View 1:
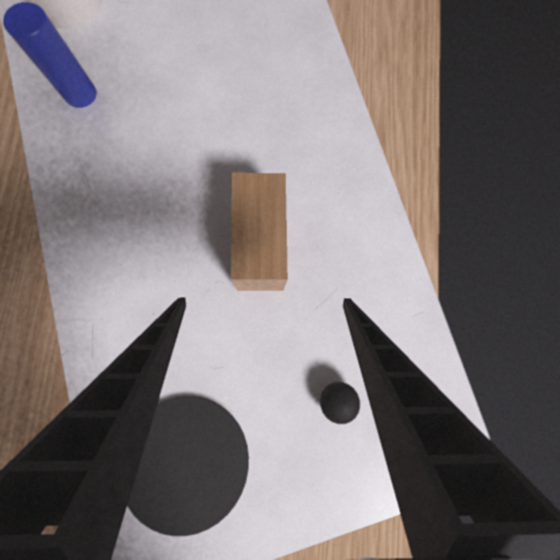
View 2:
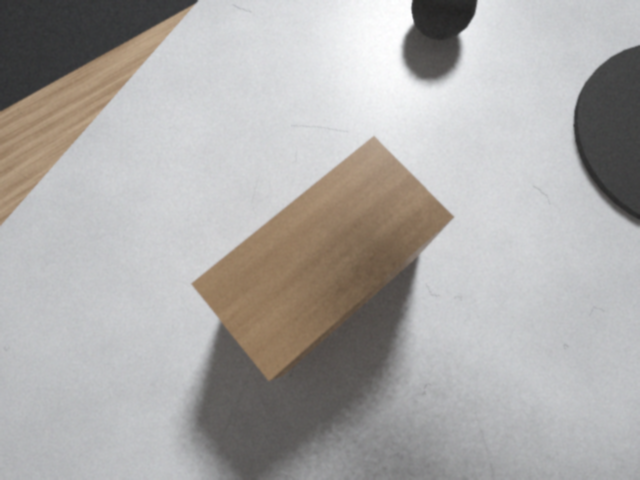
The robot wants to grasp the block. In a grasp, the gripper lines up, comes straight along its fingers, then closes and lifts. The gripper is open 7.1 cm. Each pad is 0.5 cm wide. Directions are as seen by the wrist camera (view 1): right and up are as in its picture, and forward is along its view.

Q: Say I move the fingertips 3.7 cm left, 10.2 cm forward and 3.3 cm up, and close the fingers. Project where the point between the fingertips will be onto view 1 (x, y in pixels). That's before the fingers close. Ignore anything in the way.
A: [223, 249]

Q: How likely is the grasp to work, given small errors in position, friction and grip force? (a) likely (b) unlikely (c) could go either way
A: b

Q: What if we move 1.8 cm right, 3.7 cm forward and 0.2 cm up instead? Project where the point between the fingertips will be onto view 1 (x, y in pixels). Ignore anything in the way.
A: [300, 293]

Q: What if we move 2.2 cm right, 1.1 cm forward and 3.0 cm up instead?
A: [312, 239]
